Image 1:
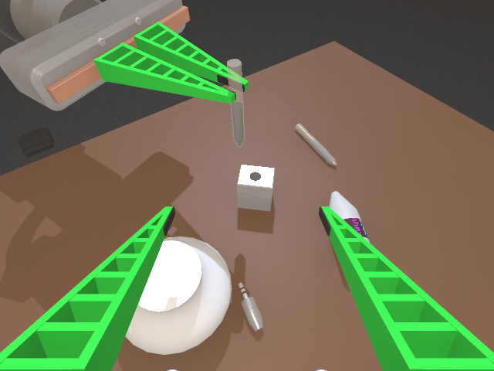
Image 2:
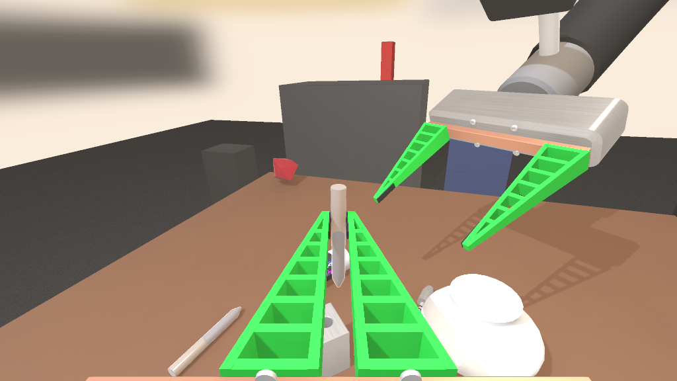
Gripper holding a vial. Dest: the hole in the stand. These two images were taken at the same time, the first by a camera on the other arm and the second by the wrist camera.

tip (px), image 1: [239, 146]
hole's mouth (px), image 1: [255, 176]
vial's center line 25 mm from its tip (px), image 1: [237, 121]
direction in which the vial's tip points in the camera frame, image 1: [0.03, 0.59, 0.80]
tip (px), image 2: [338, 286]
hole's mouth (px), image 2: [326, 321]
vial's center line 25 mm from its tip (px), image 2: [338, 253]
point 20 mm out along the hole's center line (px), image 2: [324, 300]
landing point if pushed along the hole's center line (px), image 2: [340, 332]
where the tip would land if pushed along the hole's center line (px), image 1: [240, 179]

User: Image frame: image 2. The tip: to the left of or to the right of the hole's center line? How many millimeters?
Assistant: 9.4 mm right

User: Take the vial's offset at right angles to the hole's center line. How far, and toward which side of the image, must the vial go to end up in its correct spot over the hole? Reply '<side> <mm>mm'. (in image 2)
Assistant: left 9.4mm

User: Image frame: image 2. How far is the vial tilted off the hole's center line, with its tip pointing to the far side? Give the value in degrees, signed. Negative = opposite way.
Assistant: +1

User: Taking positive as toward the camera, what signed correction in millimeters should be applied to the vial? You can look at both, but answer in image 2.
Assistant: -9.5 mm

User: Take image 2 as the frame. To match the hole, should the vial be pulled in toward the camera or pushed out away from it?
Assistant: Pushed out

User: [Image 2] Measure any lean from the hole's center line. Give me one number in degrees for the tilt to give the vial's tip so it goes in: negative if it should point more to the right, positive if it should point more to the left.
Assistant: -2°

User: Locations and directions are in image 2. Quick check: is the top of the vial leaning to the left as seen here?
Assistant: No.

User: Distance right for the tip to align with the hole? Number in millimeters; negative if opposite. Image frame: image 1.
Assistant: +13.0

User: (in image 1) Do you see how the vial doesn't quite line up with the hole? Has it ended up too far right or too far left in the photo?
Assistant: It's ended up too far left.
